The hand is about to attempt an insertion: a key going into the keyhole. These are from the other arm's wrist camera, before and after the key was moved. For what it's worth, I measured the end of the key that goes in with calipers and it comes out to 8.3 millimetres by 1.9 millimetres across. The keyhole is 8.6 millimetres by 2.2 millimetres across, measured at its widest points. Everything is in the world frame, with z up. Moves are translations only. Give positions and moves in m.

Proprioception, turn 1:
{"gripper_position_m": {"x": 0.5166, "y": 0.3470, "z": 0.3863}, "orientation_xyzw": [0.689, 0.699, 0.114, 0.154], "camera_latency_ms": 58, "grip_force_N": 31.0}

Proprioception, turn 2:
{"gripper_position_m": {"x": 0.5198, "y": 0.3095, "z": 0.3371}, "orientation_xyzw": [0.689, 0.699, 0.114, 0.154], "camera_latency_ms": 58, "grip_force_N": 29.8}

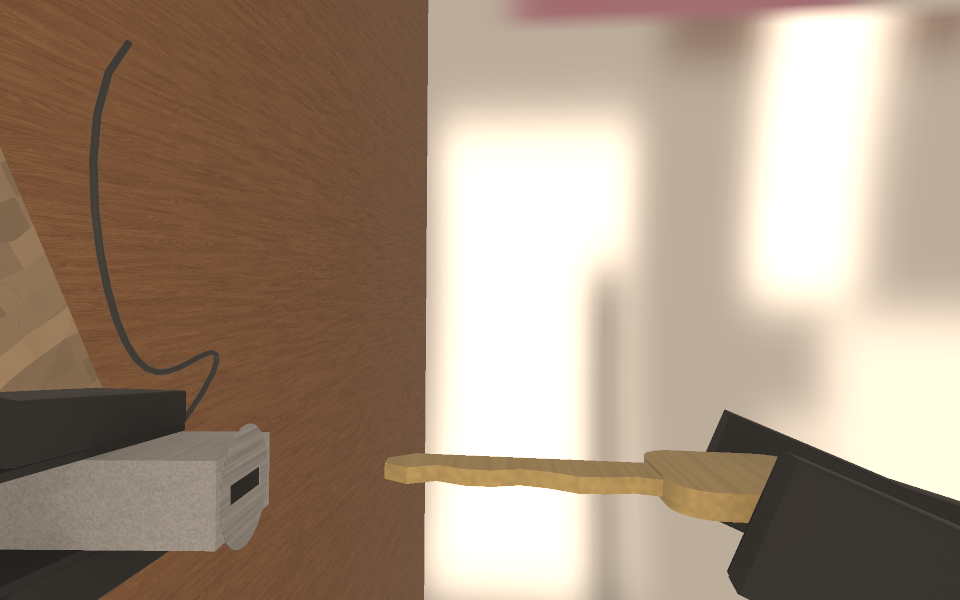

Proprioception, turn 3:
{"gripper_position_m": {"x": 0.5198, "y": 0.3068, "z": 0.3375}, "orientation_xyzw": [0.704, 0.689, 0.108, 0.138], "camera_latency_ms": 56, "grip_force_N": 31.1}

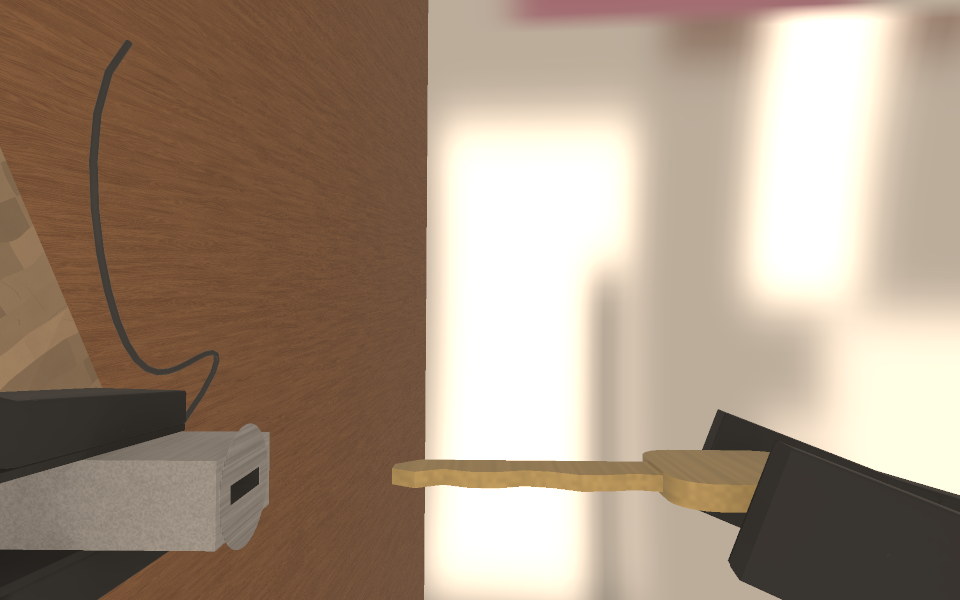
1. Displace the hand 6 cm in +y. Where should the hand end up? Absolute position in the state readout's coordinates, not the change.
{"x": 0.5198, "y": 0.3668, "z": 0.3375}
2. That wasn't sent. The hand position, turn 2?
{"x": 0.5198, "y": 0.3095, "z": 0.3371}
